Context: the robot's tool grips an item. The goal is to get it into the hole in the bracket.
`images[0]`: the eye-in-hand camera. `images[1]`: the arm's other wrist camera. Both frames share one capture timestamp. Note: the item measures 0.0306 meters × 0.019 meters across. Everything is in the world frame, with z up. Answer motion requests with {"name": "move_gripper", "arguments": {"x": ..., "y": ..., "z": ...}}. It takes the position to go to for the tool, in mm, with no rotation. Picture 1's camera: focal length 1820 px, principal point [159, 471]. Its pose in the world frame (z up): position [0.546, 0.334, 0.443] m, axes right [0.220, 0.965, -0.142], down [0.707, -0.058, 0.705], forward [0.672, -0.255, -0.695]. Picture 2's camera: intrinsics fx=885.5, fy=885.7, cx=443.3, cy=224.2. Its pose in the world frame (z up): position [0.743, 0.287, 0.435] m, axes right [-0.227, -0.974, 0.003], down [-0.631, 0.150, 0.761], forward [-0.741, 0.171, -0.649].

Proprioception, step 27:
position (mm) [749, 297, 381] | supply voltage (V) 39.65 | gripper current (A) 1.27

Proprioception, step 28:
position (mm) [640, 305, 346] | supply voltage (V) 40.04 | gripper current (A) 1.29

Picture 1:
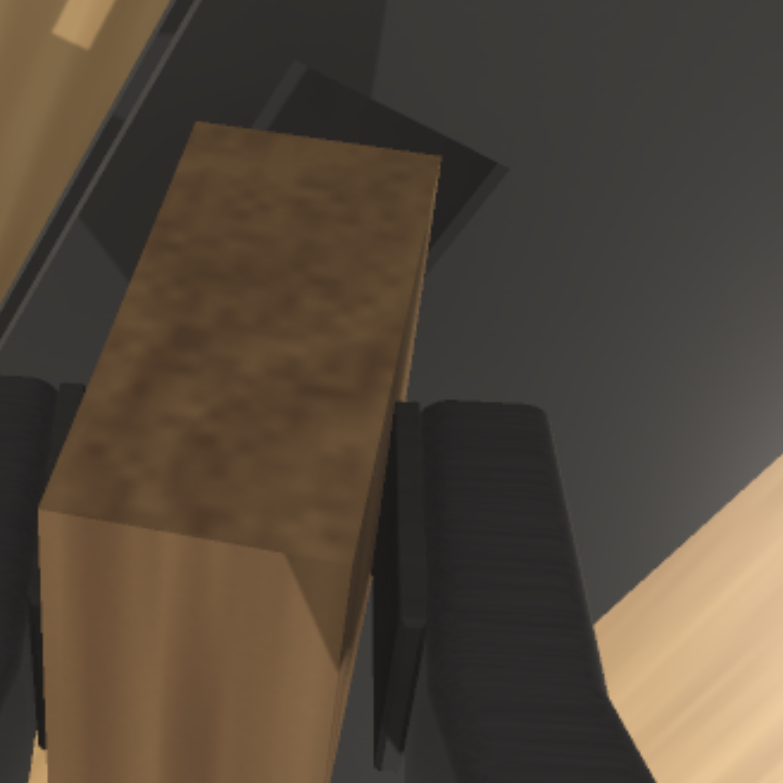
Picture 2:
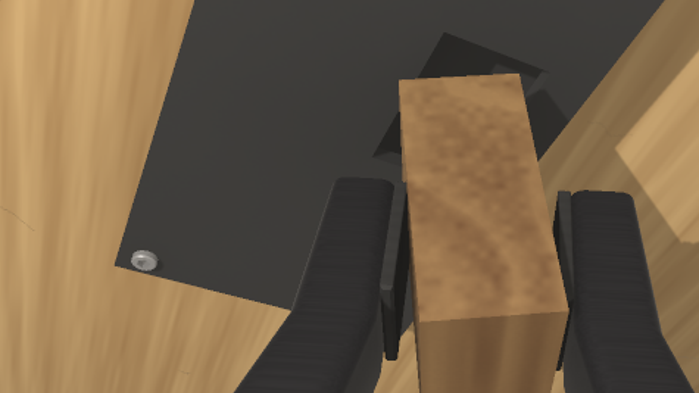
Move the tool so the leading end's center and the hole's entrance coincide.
{"name": "move_gripper", "arguments": {"x": 640, "y": 305, "z": 339}}
